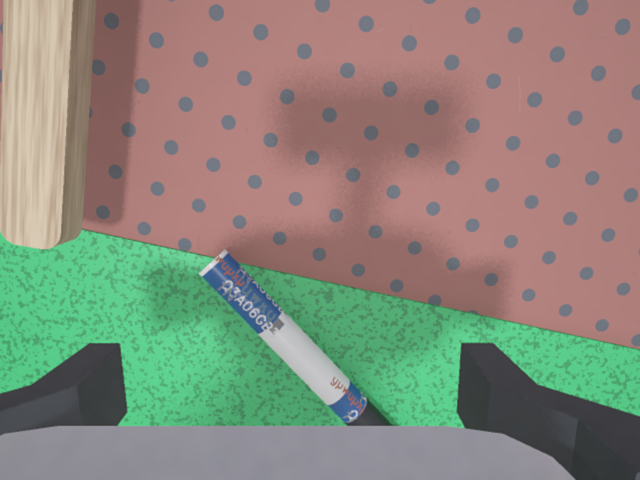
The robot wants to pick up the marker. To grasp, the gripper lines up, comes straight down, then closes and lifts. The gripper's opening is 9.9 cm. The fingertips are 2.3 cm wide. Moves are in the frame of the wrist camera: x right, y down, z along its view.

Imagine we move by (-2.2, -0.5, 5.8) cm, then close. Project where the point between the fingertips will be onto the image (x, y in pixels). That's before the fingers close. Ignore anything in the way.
(248, 324)

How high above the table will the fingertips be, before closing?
2.4 cm

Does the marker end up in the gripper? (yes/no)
no

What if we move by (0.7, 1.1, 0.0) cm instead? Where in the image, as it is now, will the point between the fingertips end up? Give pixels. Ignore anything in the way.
(314, 416)

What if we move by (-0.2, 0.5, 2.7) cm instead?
(289, 369)
